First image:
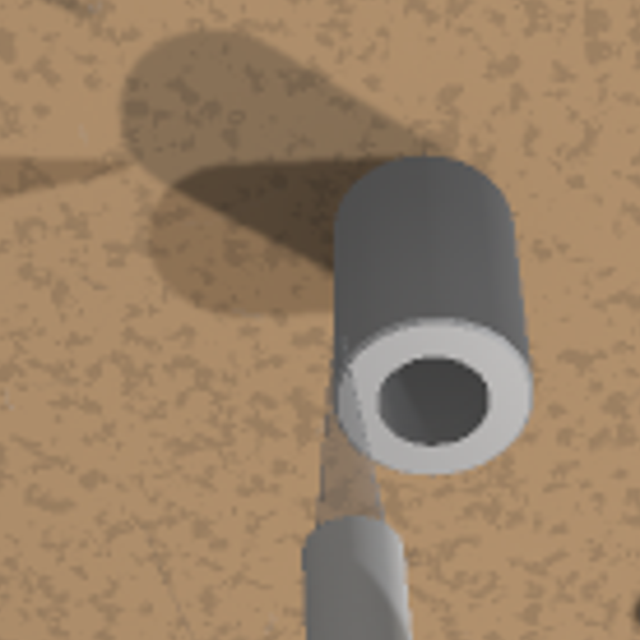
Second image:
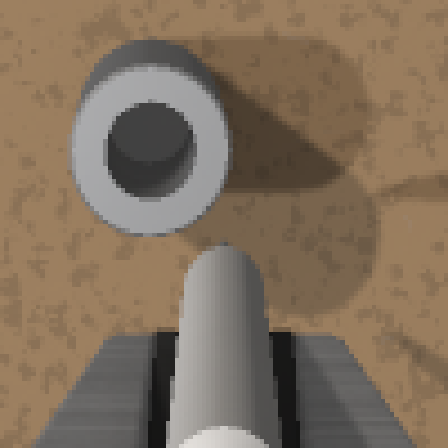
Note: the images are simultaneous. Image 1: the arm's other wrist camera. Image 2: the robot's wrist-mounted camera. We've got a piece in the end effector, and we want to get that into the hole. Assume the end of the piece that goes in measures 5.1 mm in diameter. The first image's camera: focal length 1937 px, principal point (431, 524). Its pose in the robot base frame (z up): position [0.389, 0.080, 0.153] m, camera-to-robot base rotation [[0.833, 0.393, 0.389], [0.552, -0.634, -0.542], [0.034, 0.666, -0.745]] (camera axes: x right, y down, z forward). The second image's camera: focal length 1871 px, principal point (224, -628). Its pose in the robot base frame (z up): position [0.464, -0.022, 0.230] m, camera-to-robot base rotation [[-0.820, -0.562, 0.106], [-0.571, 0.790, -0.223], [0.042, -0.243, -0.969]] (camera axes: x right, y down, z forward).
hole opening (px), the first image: (433, 402)
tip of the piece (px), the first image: (338, 341)
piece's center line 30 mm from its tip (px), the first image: (357, 625)
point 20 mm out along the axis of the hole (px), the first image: (443, 571)
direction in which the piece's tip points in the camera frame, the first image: [-0.08, -0.69, 0.72]
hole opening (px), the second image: (150, 150)
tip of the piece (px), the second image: (223, 245)
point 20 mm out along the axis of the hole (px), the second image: (151, 186)
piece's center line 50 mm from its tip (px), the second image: (223, 361)
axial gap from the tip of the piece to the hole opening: 2 mm
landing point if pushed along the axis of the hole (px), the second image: (222, 239)
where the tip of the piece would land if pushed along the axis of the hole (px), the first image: (338, 322)

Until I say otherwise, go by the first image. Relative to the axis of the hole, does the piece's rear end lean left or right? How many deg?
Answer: right, 2.4°

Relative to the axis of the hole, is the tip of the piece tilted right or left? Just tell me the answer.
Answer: left

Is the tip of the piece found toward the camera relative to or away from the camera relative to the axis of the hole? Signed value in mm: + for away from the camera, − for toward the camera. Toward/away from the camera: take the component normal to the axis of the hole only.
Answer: -8

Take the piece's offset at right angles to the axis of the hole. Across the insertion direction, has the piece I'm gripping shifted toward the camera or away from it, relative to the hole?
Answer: It has shifted toward the camera.

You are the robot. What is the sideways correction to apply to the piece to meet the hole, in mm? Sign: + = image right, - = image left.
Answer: +7 mm

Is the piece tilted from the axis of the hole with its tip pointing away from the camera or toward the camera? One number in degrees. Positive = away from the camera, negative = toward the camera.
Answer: -2.2
